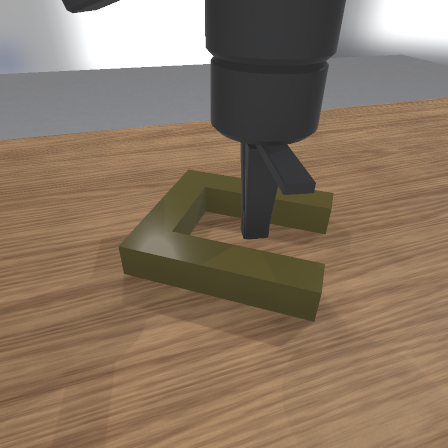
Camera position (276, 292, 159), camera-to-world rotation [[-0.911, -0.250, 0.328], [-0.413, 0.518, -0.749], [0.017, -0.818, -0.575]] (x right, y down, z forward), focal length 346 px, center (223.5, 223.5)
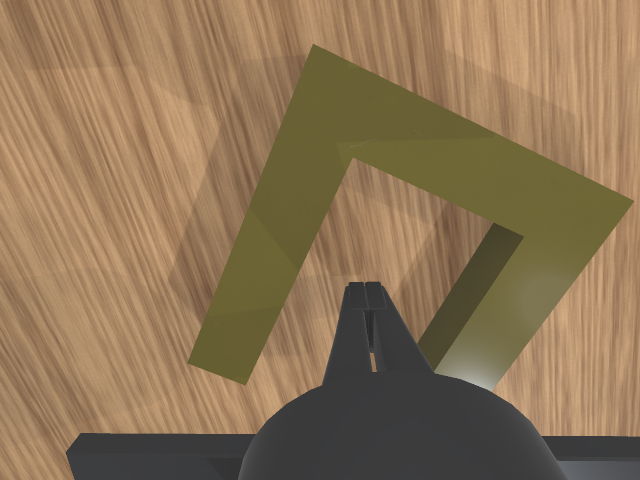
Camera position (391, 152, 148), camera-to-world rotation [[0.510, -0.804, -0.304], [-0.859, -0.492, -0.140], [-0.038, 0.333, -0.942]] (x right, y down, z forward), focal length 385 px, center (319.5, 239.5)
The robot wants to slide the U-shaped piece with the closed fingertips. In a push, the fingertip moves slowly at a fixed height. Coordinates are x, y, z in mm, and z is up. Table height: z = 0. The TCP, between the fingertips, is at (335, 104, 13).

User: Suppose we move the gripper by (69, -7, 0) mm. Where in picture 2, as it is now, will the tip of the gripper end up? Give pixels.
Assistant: (492, 159)

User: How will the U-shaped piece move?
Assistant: It slides along with almost no turn.
